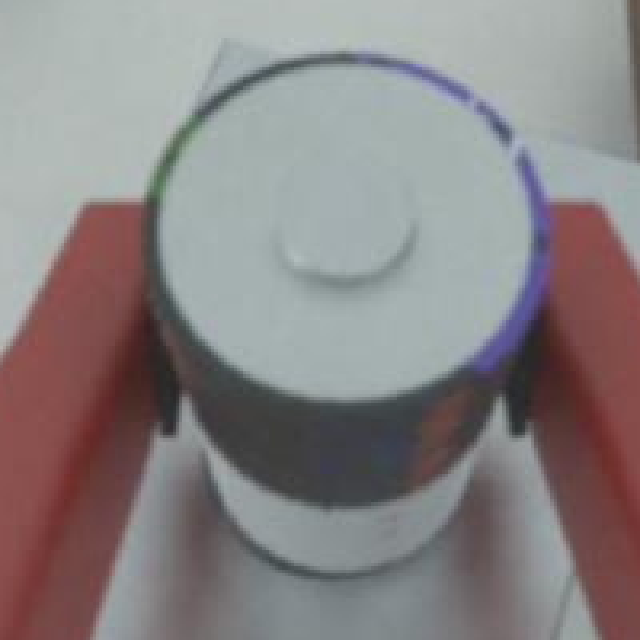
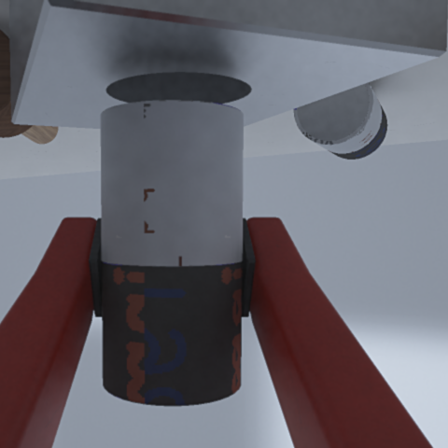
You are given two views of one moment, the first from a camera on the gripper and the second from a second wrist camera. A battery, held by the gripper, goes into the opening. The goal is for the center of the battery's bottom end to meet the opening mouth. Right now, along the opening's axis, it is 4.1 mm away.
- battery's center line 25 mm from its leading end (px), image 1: (342,356)
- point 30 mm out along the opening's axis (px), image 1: (327,351)
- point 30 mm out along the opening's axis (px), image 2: (178,256)
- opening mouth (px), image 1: (329,450)
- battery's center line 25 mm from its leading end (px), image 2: (171,251)
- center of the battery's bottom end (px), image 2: (171,114)
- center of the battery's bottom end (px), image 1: (341,441)
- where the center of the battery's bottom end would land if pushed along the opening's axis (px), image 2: (171,92)
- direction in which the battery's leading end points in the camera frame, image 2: [0.00, -1.00, -0.06]
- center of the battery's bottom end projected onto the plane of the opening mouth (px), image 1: (340,452)

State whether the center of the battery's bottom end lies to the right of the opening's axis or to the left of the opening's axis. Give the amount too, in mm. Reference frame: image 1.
1.2 mm right
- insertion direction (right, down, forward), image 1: [0.00, 0.39, 0.92]
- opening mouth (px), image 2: (178,92)
